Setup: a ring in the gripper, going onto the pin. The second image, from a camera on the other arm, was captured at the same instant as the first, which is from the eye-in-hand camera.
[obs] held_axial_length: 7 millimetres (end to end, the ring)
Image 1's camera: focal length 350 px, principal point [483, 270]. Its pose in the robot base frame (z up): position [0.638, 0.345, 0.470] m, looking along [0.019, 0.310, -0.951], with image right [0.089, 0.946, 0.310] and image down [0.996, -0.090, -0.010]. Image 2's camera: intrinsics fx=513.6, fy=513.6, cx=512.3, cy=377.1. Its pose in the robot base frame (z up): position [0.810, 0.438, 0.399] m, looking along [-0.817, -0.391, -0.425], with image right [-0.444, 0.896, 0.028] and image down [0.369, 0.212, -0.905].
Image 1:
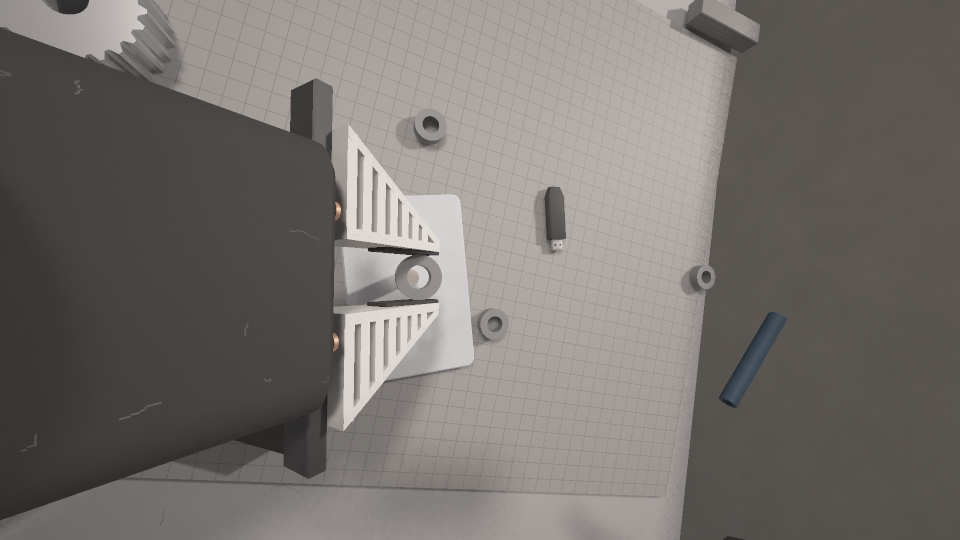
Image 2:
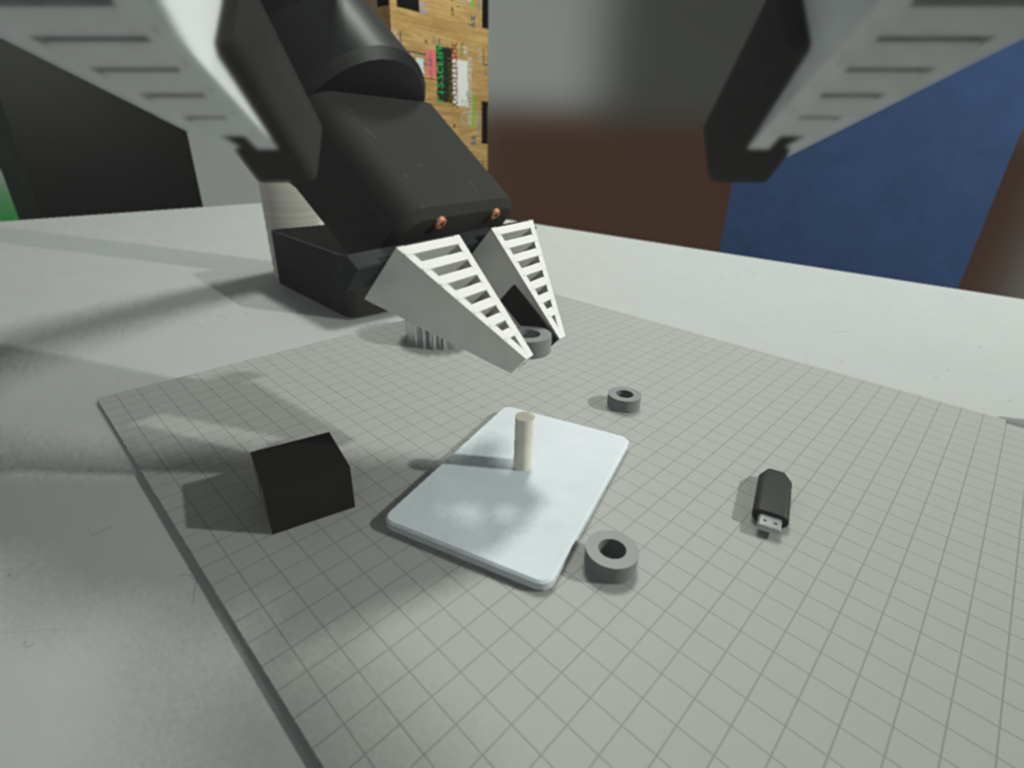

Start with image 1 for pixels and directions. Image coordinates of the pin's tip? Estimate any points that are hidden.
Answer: [410, 277]

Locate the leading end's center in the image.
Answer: [417, 277]

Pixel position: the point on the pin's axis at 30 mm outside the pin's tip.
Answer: [418, 278]

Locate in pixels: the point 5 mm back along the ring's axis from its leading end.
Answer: [418, 277]

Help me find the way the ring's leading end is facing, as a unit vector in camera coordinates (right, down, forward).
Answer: [-0.30, 0.00, 0.95]

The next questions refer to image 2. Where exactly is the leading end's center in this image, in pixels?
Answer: [527, 350]

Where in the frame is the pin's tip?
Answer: [525, 416]

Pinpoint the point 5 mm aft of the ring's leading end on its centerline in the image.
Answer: [527, 338]

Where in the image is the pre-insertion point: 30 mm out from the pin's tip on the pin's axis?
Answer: [528, 348]

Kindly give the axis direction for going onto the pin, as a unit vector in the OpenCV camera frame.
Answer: [-0.03, 0.90, 0.42]

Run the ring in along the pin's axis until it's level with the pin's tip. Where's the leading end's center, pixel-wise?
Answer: [524, 415]

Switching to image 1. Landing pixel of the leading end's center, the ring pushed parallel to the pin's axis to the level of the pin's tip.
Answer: [409, 276]
